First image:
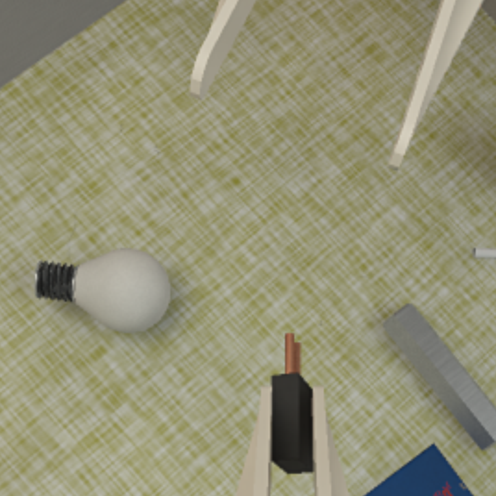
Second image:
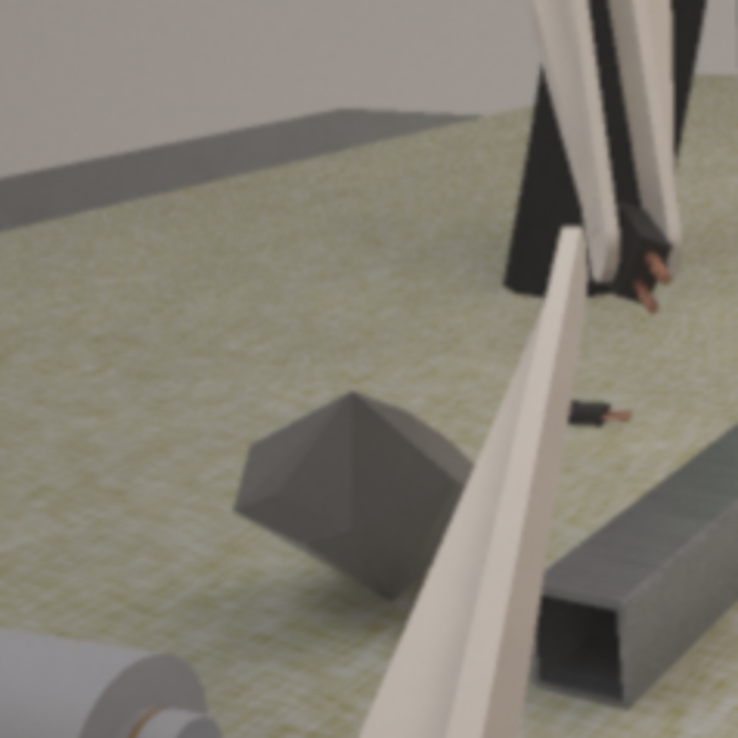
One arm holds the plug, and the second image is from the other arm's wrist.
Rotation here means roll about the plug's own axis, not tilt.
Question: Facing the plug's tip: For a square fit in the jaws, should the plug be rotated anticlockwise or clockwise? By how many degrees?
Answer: anticlockwise, 17 degrees

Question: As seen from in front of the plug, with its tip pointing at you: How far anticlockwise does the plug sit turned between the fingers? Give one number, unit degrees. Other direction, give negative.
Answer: -17

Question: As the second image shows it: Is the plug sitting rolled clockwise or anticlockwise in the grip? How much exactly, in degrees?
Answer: clockwise, 17 degrees

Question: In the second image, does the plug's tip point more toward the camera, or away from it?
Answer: toward

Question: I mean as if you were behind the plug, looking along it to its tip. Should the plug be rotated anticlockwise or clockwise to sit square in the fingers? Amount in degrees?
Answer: clockwise, 17 degrees
